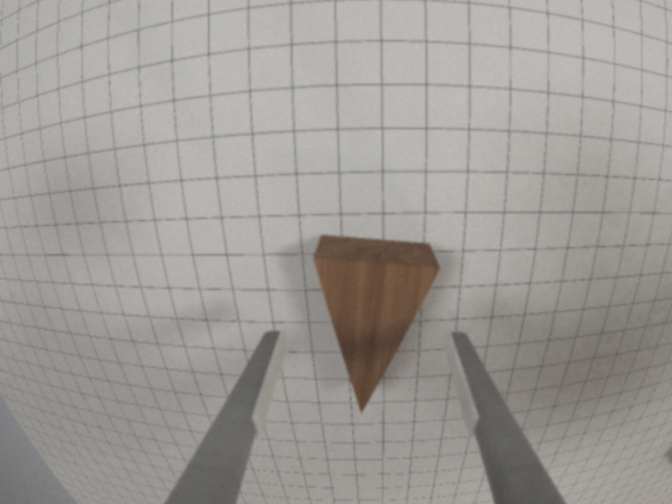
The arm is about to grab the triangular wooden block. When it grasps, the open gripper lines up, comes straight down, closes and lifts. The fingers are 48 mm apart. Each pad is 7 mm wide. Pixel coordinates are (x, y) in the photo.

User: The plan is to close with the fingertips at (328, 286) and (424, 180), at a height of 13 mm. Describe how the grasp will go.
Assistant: A finger hits the triangular wooden block on the way in.
